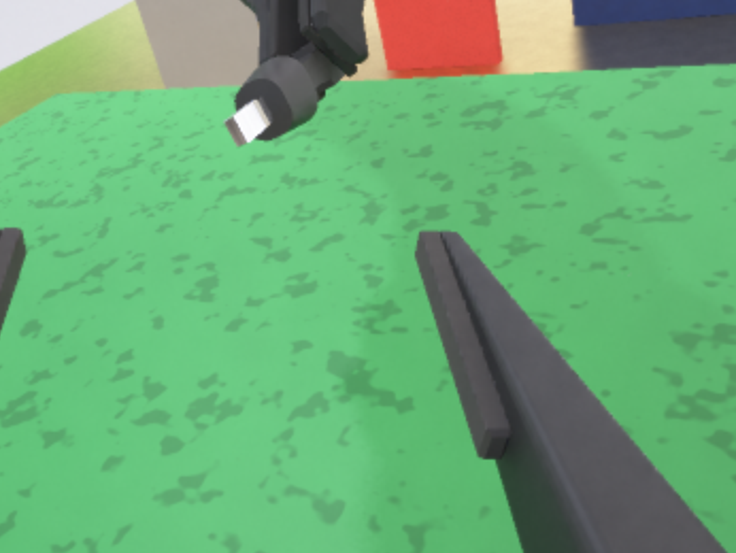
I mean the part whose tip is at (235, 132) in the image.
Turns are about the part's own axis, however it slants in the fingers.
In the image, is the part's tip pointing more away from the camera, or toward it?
Toward
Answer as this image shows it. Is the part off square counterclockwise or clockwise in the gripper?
Clockwise
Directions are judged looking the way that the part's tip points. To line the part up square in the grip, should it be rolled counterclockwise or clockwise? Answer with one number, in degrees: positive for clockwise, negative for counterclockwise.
+11
